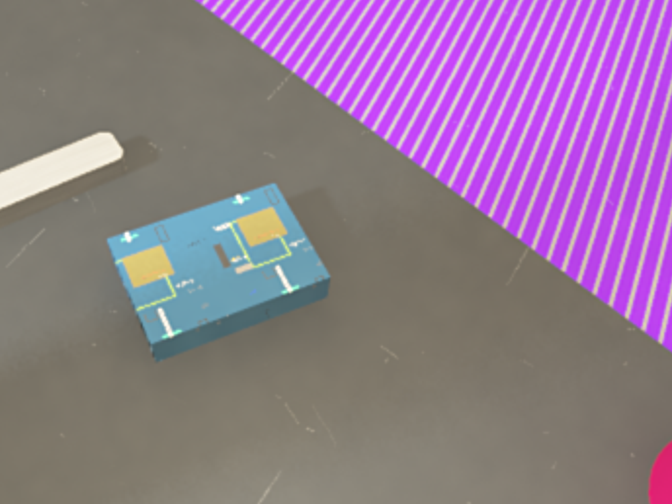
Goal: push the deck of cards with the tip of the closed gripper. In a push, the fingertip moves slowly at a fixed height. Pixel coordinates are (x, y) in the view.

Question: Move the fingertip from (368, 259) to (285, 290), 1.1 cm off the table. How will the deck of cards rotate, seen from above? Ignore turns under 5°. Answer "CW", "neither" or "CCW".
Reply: CW
